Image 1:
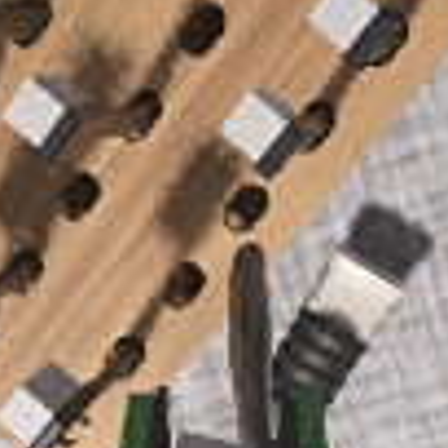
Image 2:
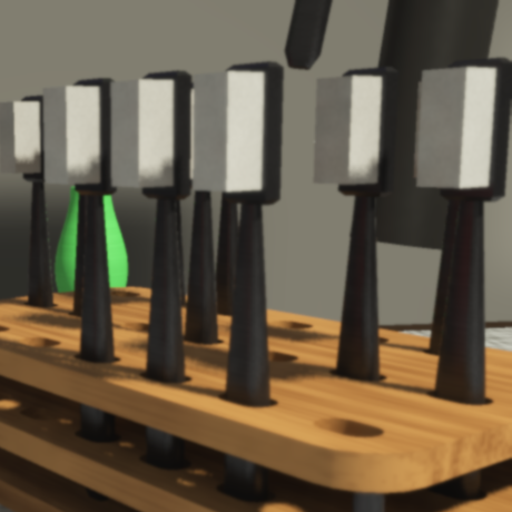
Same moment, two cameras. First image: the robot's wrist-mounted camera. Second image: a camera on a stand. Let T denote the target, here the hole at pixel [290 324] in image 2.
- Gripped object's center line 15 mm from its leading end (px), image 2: (311,12)

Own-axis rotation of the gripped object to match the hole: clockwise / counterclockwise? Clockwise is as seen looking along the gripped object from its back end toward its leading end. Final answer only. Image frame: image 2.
Clockwise

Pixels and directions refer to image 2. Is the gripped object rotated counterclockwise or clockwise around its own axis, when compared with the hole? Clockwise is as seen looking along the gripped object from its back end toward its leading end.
Counterclockwise
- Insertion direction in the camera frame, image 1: [0.17, -0.32, 0.93]

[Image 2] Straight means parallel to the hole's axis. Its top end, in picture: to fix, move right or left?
left

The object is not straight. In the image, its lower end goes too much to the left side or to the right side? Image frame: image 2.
left
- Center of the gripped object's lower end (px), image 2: (299,67)
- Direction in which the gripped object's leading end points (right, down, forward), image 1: [0.00, -0.49, 0.87]
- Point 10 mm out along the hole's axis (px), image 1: (239,214)
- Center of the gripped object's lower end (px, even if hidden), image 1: (246,261)
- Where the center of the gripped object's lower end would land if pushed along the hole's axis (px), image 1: (289,208)
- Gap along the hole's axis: 69.5 mm
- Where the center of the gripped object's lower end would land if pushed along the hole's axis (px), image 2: (291,317)

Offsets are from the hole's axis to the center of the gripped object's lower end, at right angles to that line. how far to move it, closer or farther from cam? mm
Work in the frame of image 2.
closer, 10.6 mm

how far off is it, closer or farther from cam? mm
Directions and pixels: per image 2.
farther, 10.6 mm
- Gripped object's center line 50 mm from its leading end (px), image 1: (252,384)

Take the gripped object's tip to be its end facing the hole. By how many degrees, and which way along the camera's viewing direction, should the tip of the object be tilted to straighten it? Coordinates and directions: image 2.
9° away from the camera
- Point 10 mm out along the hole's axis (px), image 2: (291,288)
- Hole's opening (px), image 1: (245,208)
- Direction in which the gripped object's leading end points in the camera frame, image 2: [-0.20, 0.98, 0.08]

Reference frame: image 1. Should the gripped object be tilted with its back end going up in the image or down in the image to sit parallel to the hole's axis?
Up

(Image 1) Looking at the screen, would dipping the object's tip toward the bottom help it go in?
Yes
